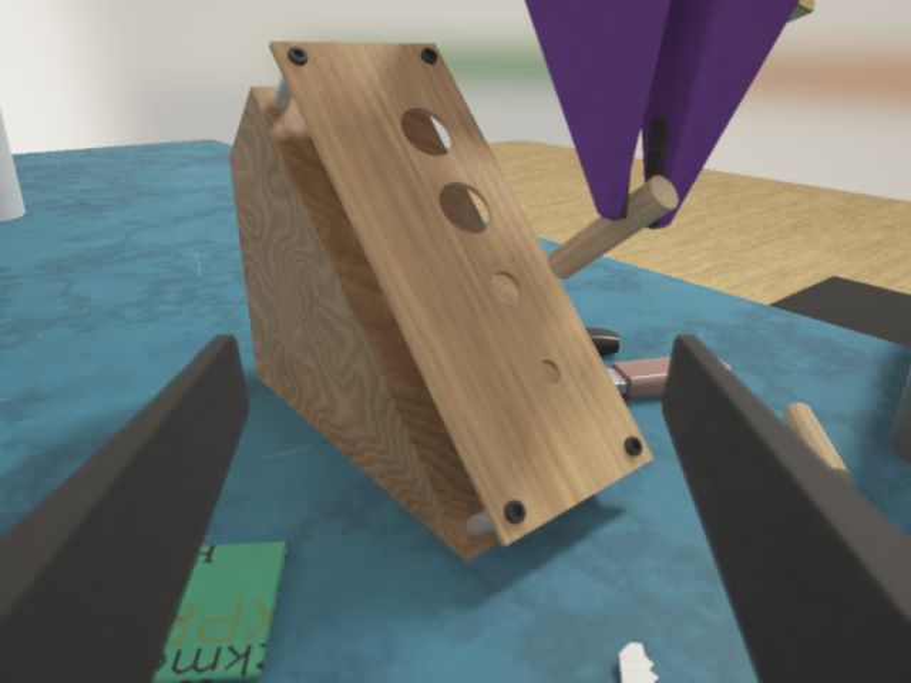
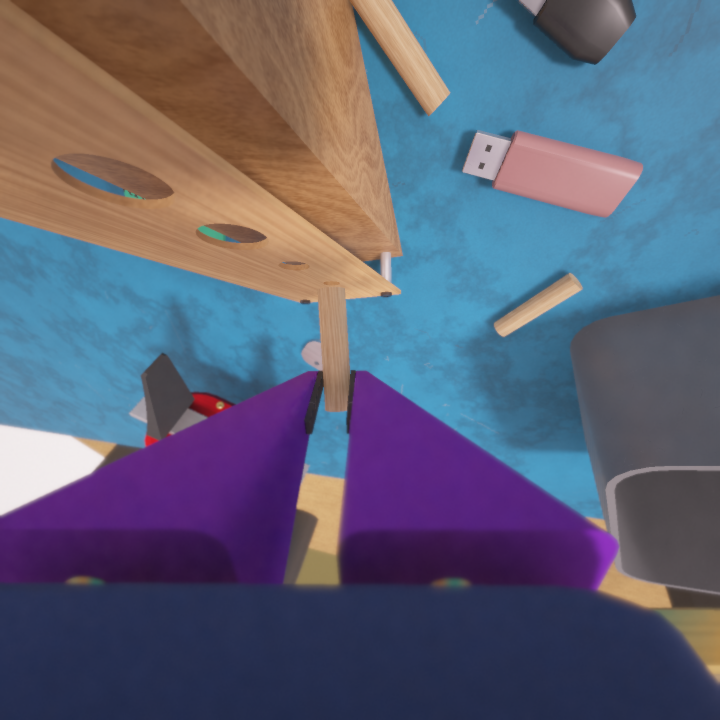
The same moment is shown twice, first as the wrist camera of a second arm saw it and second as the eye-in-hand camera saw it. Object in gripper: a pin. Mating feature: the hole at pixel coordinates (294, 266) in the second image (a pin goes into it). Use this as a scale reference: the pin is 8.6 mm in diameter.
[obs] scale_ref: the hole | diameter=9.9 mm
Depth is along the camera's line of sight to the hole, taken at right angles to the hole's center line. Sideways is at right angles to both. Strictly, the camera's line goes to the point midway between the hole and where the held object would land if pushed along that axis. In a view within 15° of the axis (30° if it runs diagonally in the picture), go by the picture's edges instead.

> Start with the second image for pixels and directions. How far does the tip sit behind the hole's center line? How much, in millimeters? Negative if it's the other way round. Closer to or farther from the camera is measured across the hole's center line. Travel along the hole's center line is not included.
-6

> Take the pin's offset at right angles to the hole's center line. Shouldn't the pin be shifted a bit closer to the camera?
No

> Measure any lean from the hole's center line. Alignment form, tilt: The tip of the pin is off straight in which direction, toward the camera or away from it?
The tip is off straight by 2° toward the camera.

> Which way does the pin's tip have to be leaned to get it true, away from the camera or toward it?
Away

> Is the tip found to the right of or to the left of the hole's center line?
Right

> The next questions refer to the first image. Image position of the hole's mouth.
[506, 287]

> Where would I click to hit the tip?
[560, 265]

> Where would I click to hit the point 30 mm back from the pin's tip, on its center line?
[640, 208]

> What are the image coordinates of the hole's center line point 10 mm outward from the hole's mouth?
[527, 269]

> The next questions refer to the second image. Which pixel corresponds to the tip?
[331, 289]

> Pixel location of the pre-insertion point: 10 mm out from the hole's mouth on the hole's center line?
[294, 296]

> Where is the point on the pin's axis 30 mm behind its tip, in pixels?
[337, 385]

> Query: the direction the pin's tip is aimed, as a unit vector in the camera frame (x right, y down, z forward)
[-0.06, -1.00, -0.04]

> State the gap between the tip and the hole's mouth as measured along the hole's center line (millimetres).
9 mm

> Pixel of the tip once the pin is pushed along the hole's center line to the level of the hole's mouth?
[331, 261]

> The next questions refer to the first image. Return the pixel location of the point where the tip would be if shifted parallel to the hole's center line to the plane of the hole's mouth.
[541, 280]
